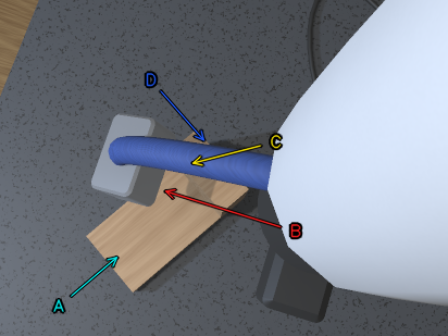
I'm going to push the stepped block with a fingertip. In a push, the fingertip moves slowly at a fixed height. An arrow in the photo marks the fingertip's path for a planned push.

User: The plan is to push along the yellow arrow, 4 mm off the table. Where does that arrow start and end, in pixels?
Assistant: From (260, 145) to (193, 163)

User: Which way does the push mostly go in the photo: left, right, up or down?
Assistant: left

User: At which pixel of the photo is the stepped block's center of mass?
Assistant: (184, 199)

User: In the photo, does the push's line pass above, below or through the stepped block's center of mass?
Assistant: Above it

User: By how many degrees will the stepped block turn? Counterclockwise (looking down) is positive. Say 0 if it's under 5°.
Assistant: 20
